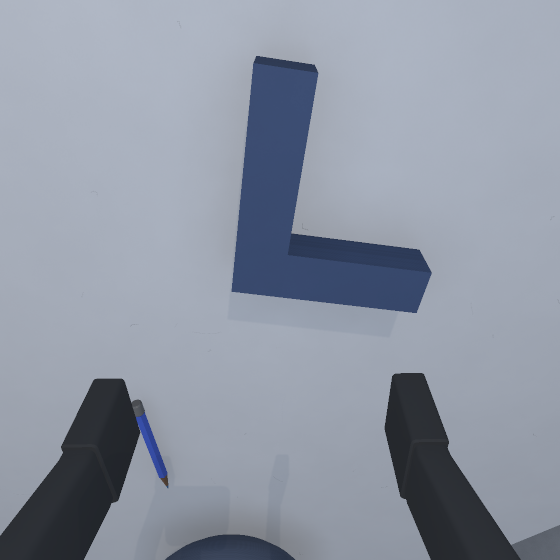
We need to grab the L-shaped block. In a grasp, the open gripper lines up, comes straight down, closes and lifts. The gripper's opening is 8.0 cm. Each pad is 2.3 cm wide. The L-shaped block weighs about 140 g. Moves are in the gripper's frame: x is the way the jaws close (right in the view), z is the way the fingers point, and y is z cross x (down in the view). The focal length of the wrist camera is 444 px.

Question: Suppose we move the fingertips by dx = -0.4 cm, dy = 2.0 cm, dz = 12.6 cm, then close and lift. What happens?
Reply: A finger hits the L-shaped block on the way in.

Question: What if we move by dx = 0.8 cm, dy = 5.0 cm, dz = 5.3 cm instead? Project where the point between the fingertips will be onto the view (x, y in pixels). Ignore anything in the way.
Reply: (287, 389)

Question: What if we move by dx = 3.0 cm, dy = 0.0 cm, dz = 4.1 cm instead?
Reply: (341, 321)

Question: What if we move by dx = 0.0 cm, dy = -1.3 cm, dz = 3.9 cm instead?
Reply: (262, 298)

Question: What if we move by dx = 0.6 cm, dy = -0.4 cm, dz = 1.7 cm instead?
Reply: (278, 358)

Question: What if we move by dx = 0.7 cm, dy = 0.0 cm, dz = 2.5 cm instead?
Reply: (282, 350)

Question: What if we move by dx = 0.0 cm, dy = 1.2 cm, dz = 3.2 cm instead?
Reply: (264, 360)

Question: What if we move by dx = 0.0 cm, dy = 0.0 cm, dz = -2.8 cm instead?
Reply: (255, 487)
